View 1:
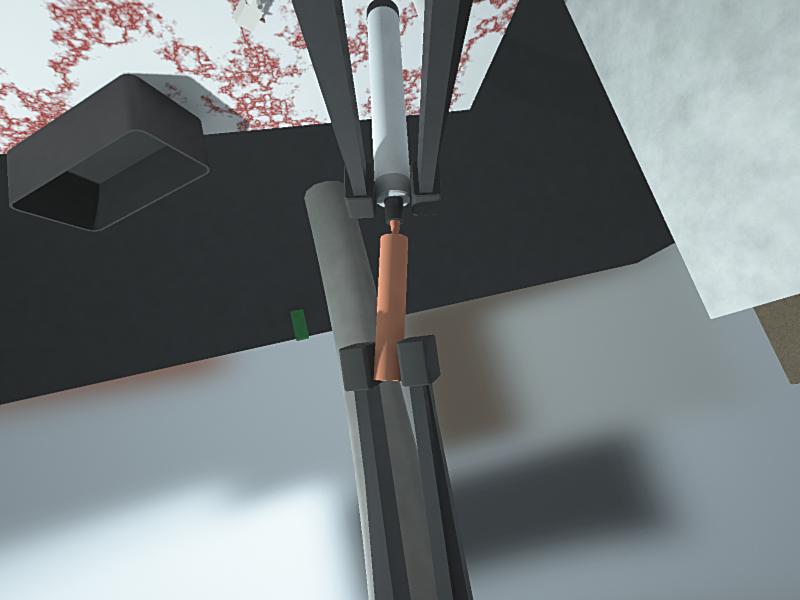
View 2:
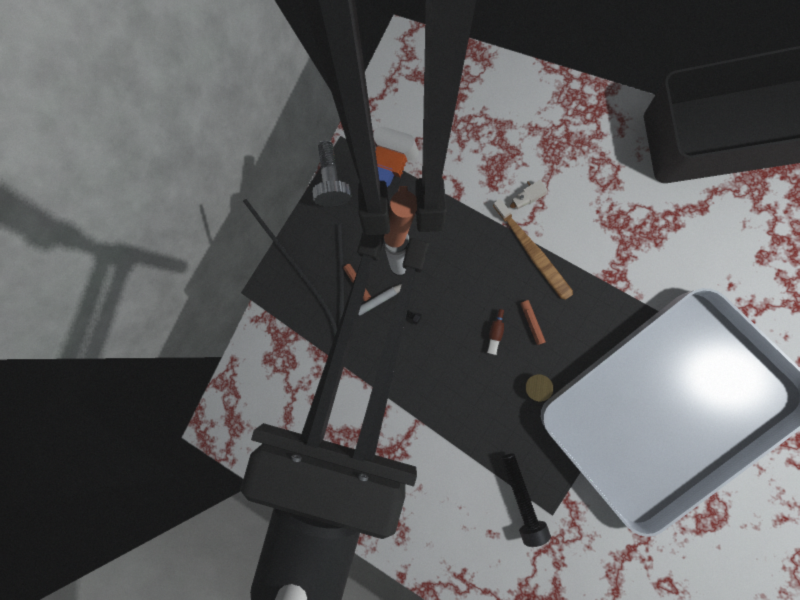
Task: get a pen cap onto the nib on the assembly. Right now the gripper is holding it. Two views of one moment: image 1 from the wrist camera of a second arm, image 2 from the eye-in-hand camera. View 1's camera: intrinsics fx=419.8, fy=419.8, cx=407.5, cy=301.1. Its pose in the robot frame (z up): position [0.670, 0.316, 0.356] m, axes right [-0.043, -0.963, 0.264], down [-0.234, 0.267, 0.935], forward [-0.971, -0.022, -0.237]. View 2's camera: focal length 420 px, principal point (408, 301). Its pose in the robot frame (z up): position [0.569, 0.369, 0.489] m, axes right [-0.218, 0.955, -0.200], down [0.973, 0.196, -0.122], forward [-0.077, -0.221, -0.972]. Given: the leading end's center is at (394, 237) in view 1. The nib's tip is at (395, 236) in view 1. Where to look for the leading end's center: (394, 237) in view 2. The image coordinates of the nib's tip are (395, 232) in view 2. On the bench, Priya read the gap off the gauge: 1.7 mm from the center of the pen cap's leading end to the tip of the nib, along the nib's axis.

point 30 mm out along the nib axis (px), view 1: (400, 313)
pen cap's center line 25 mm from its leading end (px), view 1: (391, 303)
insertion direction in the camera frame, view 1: [-0.06, -0.97, 0.25]
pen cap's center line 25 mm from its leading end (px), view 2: (398, 223)
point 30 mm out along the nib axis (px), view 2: (392, 216)
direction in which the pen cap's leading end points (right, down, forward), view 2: [-0.10, 0.08, 0.99]
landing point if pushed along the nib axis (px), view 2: (394, 238)
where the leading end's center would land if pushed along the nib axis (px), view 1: (394, 233)
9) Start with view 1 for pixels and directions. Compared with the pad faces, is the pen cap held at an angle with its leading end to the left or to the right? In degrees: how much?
6° right
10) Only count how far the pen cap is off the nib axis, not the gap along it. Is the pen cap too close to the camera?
Yes.
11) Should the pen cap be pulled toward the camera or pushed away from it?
pushed
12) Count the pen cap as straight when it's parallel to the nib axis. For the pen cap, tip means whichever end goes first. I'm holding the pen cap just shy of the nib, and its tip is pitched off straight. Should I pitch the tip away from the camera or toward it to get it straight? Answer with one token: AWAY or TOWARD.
AWAY
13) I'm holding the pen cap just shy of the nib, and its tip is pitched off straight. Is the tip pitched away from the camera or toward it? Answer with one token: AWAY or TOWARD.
TOWARD
